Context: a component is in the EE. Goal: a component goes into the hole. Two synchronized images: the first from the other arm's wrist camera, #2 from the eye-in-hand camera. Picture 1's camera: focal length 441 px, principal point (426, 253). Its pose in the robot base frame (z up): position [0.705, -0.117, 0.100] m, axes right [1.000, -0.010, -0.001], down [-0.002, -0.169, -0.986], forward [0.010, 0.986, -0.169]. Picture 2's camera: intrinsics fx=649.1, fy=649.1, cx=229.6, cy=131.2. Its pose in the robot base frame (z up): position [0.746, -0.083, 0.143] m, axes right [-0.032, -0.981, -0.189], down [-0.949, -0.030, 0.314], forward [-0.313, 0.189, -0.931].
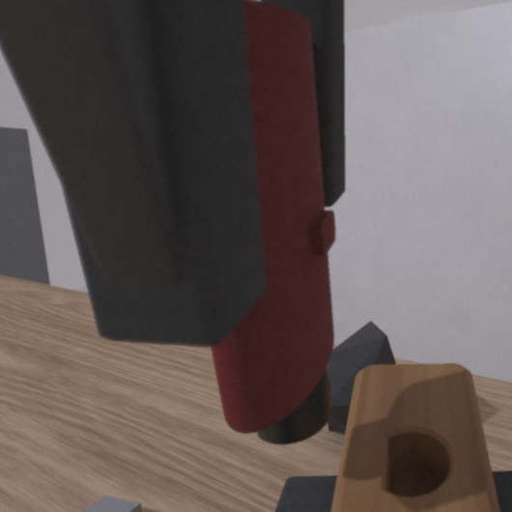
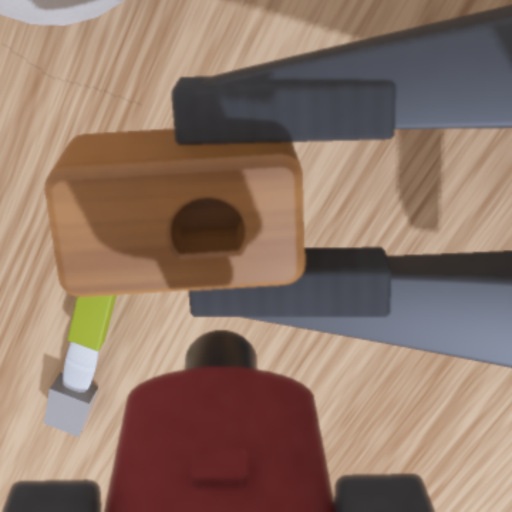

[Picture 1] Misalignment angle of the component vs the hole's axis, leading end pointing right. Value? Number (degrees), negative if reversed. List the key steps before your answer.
Leading end at (292, 416)
30 mm back along its center line: (262, 173)
If it were straight, that would be at (258, 174)
The difference has a component of 3.6 px right
At about 10.7 px/mm, that's 3.6 / 10.7 = 0.3 mm
Its back end leans asin(0.3 / 30) = 1° that way, so its leading end points left
Final answer: -1
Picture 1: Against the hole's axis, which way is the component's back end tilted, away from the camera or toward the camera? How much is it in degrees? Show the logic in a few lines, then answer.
If it were straight, the component would be seen about 50° from end-on
It's seen about 50° from end-on
Its back end leans 50 - 50 = 0°
Final answer: 0°
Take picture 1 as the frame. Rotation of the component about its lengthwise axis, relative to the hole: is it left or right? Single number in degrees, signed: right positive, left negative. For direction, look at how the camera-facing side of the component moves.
-3
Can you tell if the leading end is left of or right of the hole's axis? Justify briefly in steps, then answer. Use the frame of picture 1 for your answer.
Leading end at (292, 416), hole at (411, 458)
Gap along the axis ≈ 8.4 mm
Pushed straight in, it lands at (300, 467)
Its miss has a component of 111.7 px left
Scale that way ≈ 7.75 px/mm
Offset = 111.7 / 7.75 = 14.4 mm
Final answer: left
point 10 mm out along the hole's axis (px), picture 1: (410, 398)
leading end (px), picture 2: (221, 359)
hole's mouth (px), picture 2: (207, 234)
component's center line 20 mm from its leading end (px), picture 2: (220, 480)
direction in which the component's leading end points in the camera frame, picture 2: [-0.01, -0.31, 0.95]
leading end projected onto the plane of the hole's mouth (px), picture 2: (220, 322)
